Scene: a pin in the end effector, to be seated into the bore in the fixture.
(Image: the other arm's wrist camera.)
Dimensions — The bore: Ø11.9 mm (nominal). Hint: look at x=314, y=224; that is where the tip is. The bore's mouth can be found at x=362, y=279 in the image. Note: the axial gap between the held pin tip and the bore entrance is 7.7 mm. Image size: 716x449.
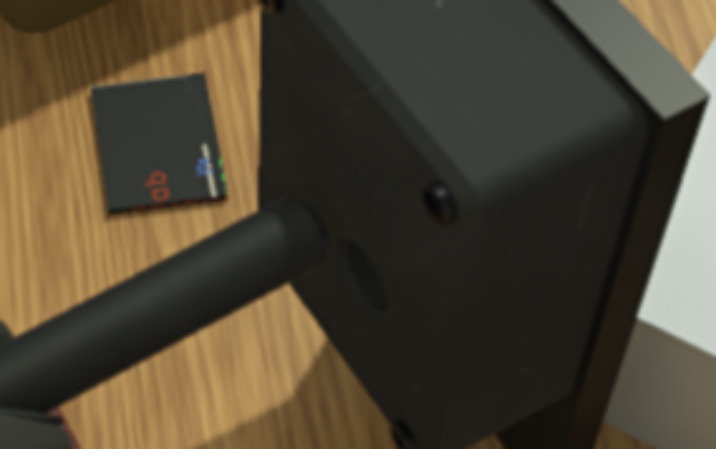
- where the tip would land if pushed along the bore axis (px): x=360, y=202
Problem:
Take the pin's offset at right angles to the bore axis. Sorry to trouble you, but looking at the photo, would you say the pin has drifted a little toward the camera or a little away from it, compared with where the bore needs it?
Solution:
toward
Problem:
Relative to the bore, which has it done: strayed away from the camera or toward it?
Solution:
toward
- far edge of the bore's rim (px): x=350, y=284
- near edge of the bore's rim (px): x=374, y=274
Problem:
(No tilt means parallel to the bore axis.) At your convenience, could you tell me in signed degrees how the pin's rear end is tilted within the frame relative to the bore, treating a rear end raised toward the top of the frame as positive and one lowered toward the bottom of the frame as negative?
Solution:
-2°
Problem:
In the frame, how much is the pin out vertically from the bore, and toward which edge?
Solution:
10 mm, toward the top edge
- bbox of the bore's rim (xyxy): [340, 243, 384, 315]
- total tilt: 2°
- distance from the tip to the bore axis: 17 mm
